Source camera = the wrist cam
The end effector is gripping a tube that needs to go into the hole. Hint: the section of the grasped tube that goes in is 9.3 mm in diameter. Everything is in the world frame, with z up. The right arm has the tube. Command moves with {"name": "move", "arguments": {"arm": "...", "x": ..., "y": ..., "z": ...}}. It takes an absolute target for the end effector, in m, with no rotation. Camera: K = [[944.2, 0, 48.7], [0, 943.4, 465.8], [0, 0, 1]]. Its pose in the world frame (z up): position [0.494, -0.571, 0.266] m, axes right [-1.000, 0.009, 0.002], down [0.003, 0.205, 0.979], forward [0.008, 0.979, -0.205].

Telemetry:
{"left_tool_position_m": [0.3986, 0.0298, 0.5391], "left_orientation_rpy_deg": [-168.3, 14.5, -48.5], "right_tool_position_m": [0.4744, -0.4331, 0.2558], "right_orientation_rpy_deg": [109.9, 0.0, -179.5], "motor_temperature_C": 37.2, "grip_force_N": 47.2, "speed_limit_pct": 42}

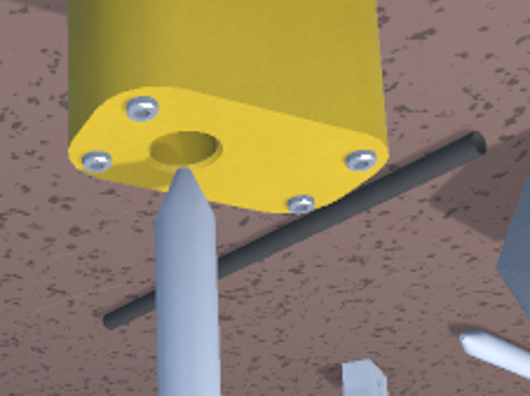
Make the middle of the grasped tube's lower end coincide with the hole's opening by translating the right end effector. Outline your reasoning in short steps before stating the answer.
Now at [0.4744, -0.4331, 0.2558]
Move by [0.0007, -0.0052, -0.0002]
x: 0.4744 + 0.0007 = 0.4751
y: -0.4331 - 0.0052 = -0.4383
z: 0.2558 - 0.0002 = 0.2556
Answer: {"name": "move", "arguments": {"arm": "right", "x": 0.4751, "y": -0.4383, "z": 0.2556}}
